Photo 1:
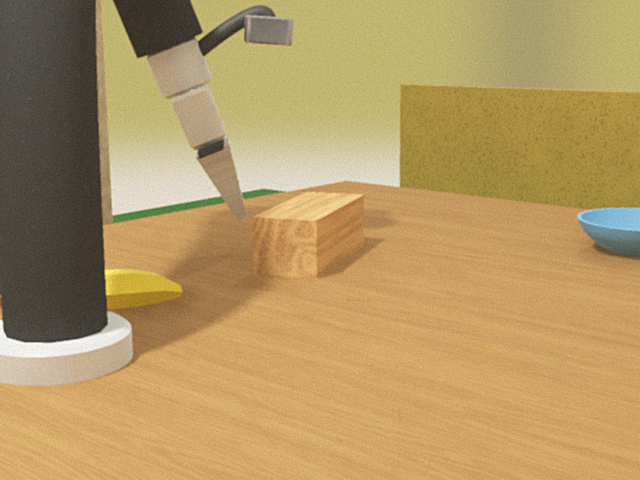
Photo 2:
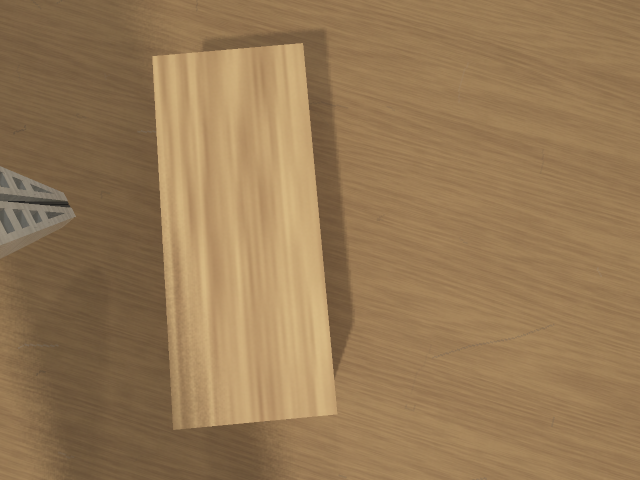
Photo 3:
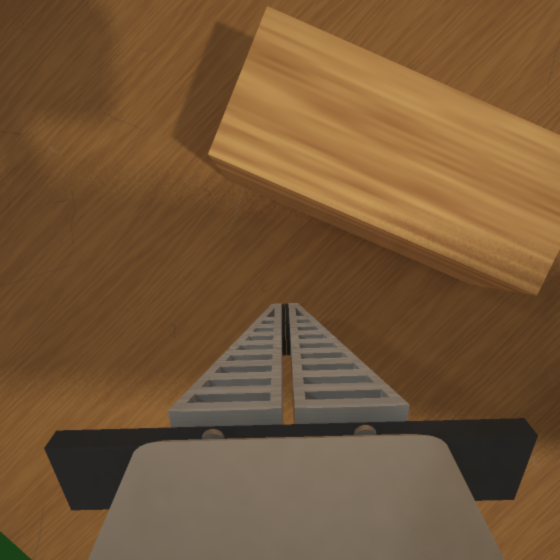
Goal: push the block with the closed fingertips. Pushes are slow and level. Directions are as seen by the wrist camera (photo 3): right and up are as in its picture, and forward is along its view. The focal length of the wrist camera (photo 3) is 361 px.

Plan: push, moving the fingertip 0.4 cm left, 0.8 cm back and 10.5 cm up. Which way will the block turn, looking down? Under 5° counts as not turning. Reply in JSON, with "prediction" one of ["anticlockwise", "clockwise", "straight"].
{"prediction": "clockwise"}
